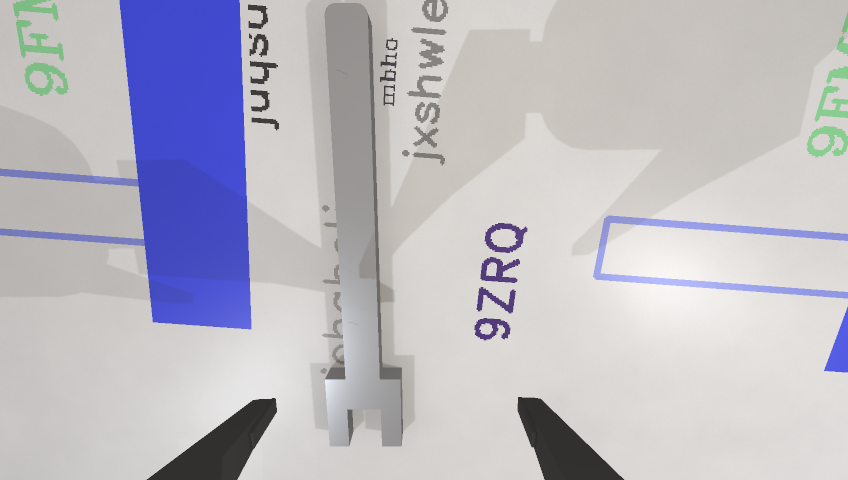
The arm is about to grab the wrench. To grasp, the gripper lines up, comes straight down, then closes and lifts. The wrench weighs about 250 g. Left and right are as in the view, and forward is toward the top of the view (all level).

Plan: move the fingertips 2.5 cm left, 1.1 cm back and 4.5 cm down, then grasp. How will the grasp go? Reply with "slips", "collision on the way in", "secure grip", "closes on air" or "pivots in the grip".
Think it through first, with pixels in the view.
Open fingertips: (267, 358) and (435, 357)
Their height above the table: 0.5 cm
Way in: clear.
The fingers overlap it by 0.4 cm from their tips.
Width at the pads: 1.5 cm
Once gripped, the pads press on it head-on.
Weight: about 250 g
Center of mass: (360, 272), 4.1 cm horizontally from the middle of where it's gripped
The pads can hold that.
Answer: secure grip

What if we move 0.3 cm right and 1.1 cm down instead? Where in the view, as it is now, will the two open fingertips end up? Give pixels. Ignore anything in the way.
(298, 382) and (516, 381)

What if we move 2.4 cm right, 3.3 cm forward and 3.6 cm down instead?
(366, 272) and (556, 270)

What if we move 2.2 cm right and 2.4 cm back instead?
(348, 466) and (578, 465)

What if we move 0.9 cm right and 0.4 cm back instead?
(304, 414) and (544, 412)

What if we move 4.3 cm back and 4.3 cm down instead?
(325, 419) and (487, 419)
